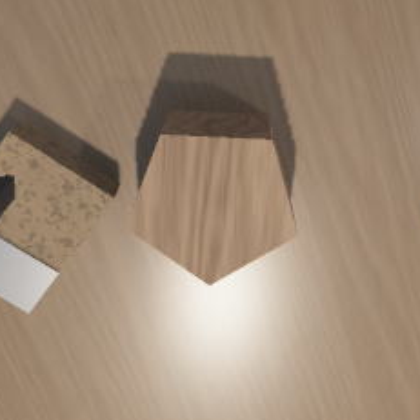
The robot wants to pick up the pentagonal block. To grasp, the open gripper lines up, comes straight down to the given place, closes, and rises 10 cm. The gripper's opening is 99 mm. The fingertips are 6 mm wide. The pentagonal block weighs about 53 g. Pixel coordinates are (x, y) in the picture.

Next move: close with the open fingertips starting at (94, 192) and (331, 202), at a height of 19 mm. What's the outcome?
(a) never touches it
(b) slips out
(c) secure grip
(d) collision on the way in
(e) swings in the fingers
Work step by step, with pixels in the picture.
Way in: clear.
The fingers overlap it by 8 mm from their tips.
Width at the pads: 64 mm
Once gripped, the pads press on it about 20° from head-on.
Weight: about 53 g
Center of mass: (214, 189), 2 mm horizontally from the middle of where it's gripped
The pads can hold that.
Answer: c
